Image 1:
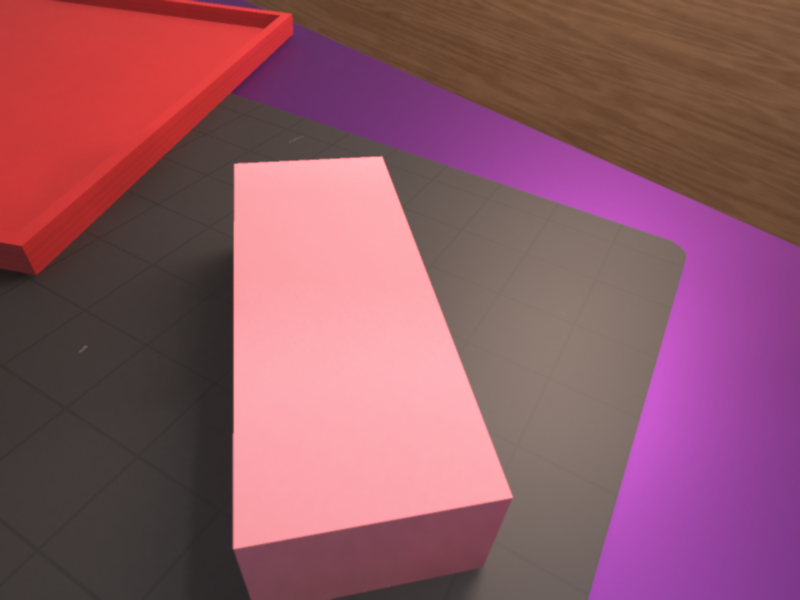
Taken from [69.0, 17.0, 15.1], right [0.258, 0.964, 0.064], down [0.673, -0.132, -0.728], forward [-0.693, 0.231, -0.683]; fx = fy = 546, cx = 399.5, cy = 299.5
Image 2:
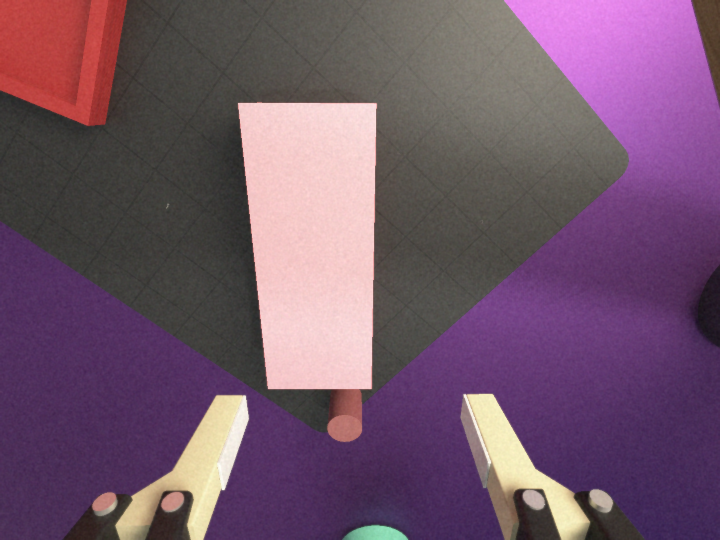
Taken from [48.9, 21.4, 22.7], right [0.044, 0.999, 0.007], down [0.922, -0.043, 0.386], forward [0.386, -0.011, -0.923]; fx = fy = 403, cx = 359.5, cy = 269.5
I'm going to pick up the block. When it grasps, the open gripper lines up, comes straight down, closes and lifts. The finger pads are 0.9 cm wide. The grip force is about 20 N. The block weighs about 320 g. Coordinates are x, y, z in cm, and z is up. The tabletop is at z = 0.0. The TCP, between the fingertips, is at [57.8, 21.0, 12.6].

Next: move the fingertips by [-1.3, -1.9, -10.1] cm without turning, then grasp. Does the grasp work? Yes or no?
Yes

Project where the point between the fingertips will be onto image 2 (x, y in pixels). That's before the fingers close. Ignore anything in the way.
[318, 258]

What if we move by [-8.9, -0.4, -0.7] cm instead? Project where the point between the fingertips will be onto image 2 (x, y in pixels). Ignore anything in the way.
[321, 102]

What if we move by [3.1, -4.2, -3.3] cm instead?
[258, 413]

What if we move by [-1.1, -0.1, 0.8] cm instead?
[348, 394]

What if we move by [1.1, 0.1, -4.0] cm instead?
[359, 360]
